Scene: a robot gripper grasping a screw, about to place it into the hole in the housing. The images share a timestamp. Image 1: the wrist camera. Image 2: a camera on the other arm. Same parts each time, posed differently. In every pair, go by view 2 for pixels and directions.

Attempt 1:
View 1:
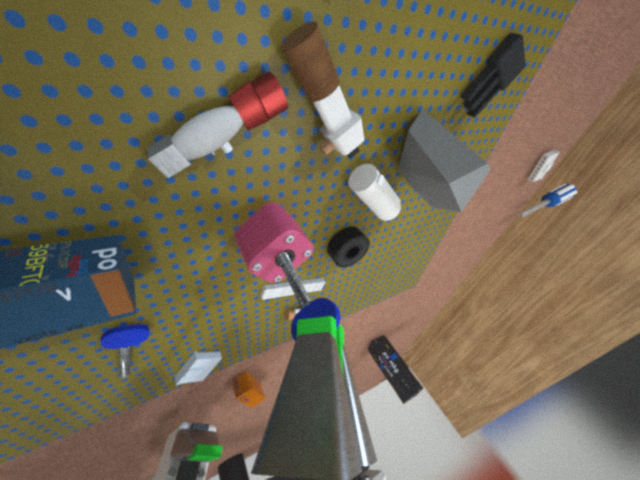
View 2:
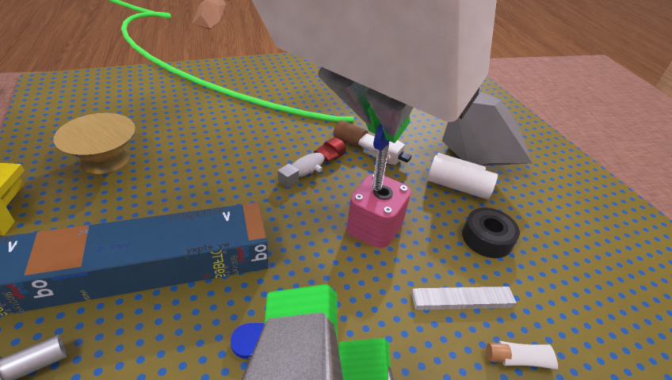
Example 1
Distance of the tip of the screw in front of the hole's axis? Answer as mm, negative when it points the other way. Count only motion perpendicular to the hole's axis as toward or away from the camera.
-2

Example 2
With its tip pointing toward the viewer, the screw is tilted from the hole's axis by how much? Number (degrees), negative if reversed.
-3

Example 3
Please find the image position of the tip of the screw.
(376, 187)

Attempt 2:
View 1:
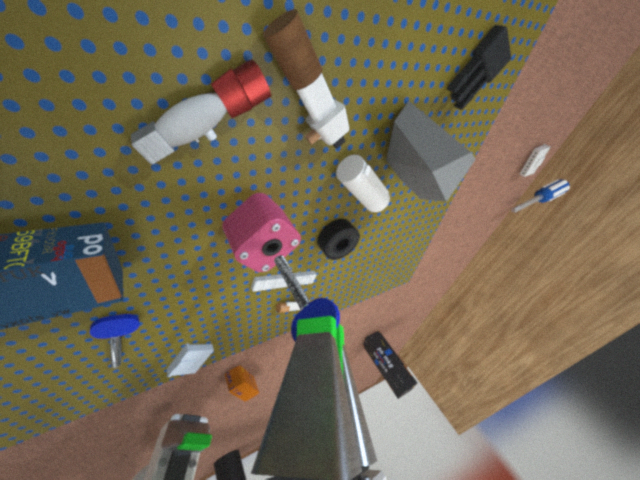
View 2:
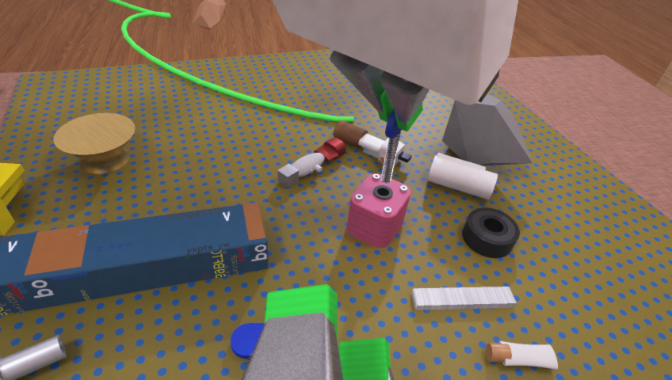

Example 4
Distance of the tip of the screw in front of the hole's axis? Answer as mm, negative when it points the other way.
0

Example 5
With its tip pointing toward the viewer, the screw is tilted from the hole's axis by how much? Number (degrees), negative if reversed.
0

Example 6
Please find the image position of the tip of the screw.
(385, 180)
